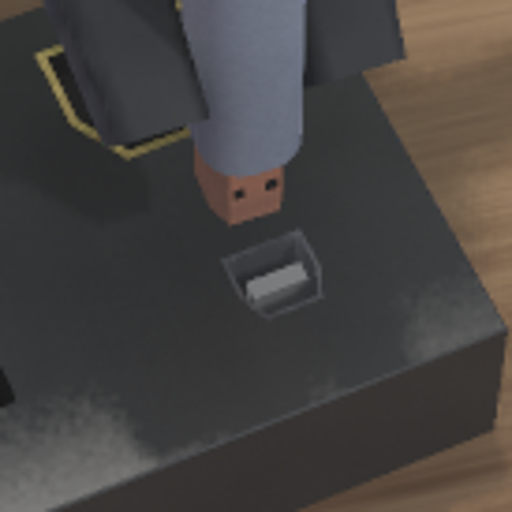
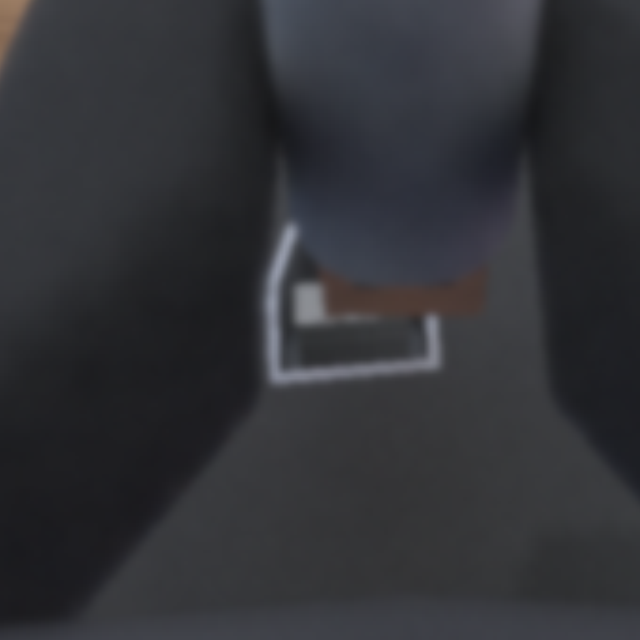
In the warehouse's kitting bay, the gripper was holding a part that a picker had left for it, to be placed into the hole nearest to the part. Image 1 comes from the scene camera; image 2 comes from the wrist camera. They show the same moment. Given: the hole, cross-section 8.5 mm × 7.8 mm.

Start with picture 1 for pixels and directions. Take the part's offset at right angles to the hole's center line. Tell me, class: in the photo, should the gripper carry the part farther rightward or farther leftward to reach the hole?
It should carry it farther rightward.

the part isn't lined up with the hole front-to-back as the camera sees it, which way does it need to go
forward, toward the camera

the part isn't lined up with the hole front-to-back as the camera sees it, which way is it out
back, away from the camera

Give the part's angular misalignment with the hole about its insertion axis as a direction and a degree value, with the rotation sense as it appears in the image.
clockwise 4.1 deg

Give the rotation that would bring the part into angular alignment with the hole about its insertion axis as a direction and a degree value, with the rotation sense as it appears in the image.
anticlockwise 4.1 deg
